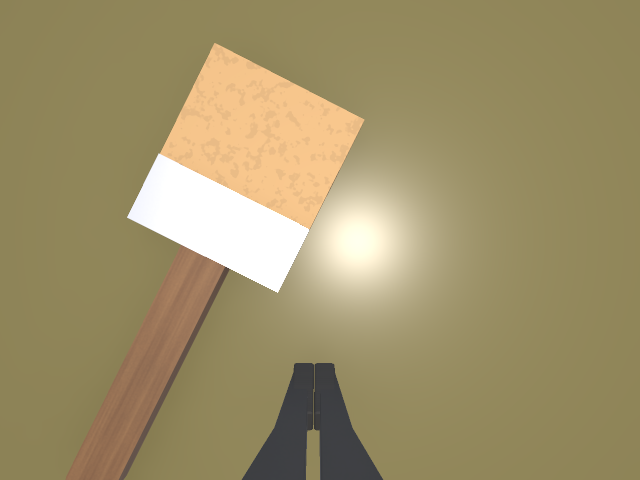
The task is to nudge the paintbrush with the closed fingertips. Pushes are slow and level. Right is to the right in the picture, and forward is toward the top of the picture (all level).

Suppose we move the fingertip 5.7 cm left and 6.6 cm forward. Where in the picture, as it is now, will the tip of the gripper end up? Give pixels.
[163, 198]

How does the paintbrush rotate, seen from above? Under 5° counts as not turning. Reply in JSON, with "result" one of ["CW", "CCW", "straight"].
{"result": "CW"}

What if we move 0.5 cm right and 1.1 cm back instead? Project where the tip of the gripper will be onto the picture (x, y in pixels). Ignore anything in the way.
[328, 398]
